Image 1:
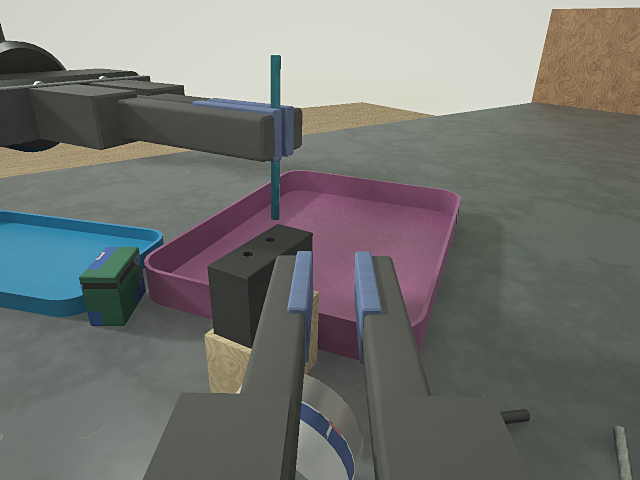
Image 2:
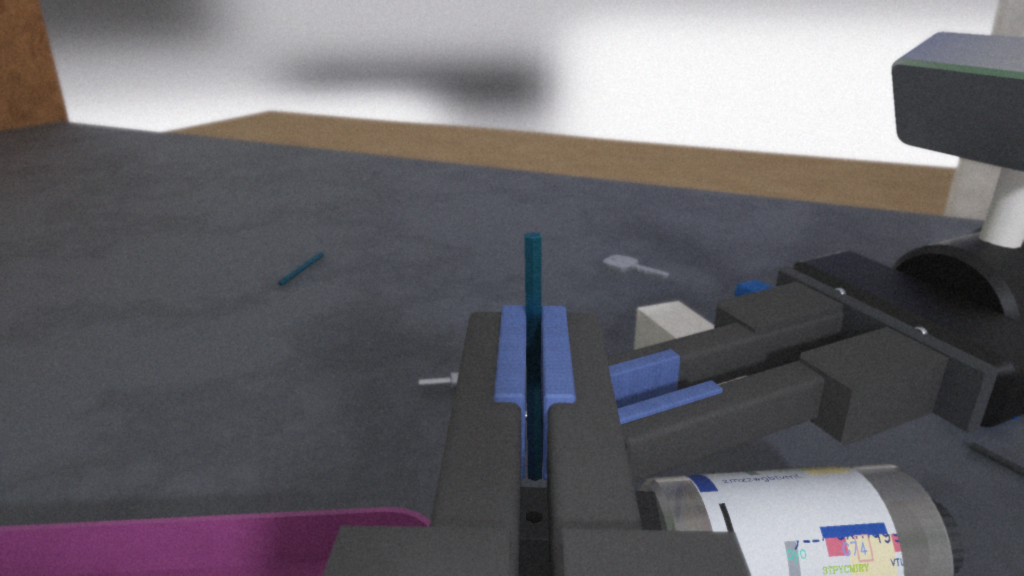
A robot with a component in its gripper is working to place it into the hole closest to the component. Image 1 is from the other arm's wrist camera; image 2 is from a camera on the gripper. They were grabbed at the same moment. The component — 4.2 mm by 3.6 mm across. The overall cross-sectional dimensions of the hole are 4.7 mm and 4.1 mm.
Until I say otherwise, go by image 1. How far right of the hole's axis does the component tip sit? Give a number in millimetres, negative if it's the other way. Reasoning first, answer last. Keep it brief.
Lower end at [275, 218], hole at [270, 239]
Gap along the axis ≈ 10.5 mm
Pushed straight in, it lands at [275, 240]
Its miss has a component of 4.8 px right
Scale that way ≈ 2.31 px/mm
Offset = 4.8 / 2.31 = 2.1 mm
Answer: 2.1

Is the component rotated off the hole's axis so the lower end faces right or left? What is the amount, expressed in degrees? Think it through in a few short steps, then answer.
Lower end at [275, 218]
50 mm back along its center line: [275, 95]
If it were straight, that would be at [272, 95]
The difference has a component of 2.7 px right
At about 2.68 px/mm, that's 2.7 / 2.68 = 1.0 mm
Its upper end leans asin(1.0 / 50) = 1° that way, so its lower end points left
Answer: left, 1°

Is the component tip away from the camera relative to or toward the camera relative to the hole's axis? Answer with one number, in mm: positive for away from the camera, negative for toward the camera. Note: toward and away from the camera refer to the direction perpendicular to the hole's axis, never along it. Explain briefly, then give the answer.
Image 1: lower end at [275, 218], hole at [270, 239]
Image 2: lower end at [534, 476], hole at [534, 516]
Let g be the gap along the axis, d the offset away from image 1's camera, and s the offset to the right in image 1
s ≈ 2.1 mm
In image 1 it looks 8.8 mm out along the axis: 0.9 g + 0.43 d = 8.8
In image 2 it looks 0.1 mm across the axis (right is positive): -0.83 d - 0.56 s = 0.1
Solving: g = 10.5 mm, d = -1.5 mm
Answer: -1.5

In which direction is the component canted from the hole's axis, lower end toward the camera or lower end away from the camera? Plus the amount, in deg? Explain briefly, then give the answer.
If it were straight, the component would be seen about 67° from end-on
It's seen about 68° from end-on
Its upper end leans 68 - 67 = 1° away from the camera, so its lower end points toward the camera
Answer: toward, 1°
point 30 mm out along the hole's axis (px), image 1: [269, 173]
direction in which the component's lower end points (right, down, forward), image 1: [-0.05, 0.91, 0.42]
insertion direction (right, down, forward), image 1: [-0.03, 0.90, 0.43]
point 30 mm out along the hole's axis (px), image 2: [535, 417]
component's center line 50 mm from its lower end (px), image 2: [533, 294]
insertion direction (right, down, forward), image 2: [0.00, 0.92, 0.40]
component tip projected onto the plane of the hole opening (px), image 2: [534, 509]
